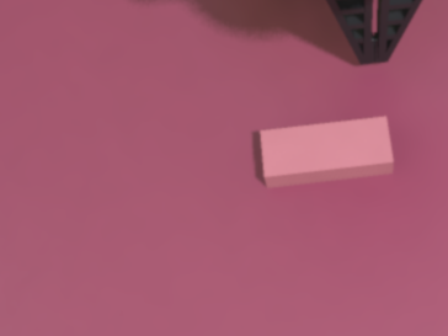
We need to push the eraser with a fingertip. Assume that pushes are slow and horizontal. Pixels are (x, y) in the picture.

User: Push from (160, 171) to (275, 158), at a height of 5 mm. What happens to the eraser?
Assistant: It slides along with almost no turn.
